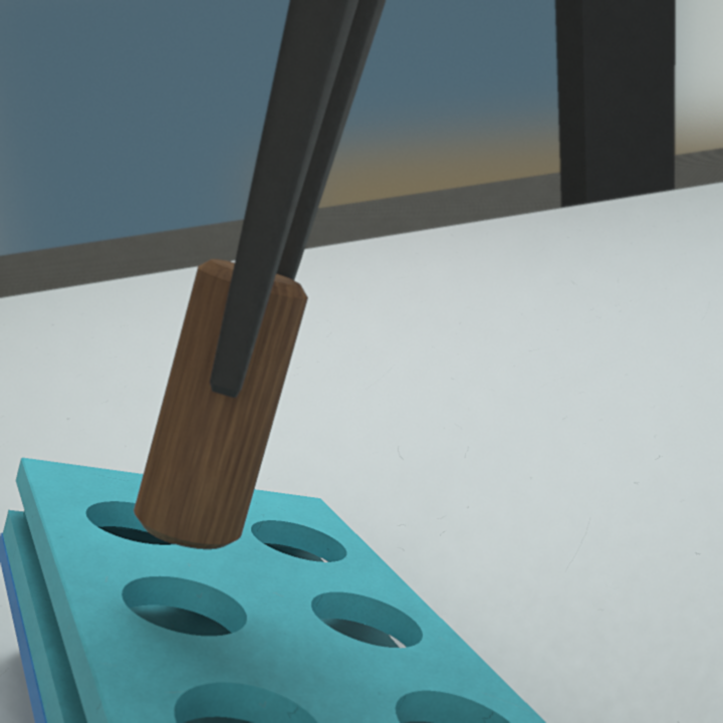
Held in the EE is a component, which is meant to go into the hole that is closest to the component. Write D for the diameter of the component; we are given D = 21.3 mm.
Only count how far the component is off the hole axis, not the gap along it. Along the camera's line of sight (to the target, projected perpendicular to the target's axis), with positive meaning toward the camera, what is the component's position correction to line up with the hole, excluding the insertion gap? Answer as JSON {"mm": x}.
{"mm": -3.4}
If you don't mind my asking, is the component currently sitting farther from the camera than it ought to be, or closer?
closer
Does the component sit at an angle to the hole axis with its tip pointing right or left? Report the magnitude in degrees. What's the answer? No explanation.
0°
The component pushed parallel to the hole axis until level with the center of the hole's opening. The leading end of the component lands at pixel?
(165, 607)
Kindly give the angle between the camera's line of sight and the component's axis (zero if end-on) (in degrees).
70
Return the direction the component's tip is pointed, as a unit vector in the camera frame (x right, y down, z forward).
[-0.28, 0.95, 0.14]
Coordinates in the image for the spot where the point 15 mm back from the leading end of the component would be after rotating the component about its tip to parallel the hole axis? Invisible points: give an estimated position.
(205, 458)
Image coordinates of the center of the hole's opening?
(185, 604)
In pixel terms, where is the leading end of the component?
(185, 530)
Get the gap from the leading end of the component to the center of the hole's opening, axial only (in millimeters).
16.2
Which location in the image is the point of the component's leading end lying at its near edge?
(181, 546)
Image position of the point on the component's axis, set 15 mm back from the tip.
(205, 458)
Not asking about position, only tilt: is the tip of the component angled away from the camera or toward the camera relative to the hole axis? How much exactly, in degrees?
0°
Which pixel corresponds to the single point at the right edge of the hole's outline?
(247, 619)
